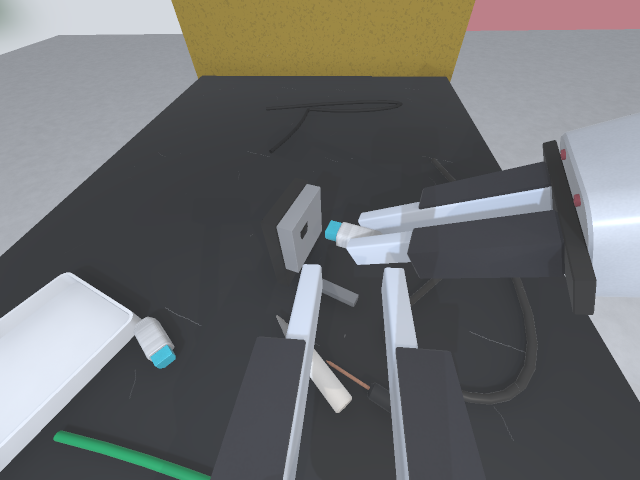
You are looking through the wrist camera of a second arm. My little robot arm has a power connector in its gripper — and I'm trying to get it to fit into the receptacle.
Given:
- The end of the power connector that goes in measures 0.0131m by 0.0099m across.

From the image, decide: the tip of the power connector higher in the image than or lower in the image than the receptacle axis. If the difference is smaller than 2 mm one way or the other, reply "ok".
higher
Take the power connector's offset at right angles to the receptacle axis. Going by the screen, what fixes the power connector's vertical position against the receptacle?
Bring it lower
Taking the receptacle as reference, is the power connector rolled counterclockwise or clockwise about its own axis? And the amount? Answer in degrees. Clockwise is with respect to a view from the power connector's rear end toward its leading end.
Hard to tell from this view: probably between 8.0° clockwise and 21.0° counterclockwise. I'd look again from closer, or from another side.
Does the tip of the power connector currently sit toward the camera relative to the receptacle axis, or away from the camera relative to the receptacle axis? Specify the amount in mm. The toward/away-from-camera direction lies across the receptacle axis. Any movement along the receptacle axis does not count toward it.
Hard to tell from this view: somewhere between 3 mm toward and 8 mm away. A closer look or another angle would help.
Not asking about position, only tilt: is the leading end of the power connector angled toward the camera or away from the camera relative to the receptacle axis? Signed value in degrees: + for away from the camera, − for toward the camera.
0.1
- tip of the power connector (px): [327, 230]
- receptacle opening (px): [304, 231]
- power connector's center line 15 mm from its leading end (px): [346, 235]
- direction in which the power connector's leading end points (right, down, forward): [-0.93, -0.27, 0.26]
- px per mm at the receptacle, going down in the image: 1.3
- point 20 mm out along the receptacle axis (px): [327, 237]
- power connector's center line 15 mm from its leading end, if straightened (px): [346, 235]
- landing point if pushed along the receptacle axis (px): [306, 224]
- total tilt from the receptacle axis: 0.2°
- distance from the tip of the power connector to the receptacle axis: 6 mm
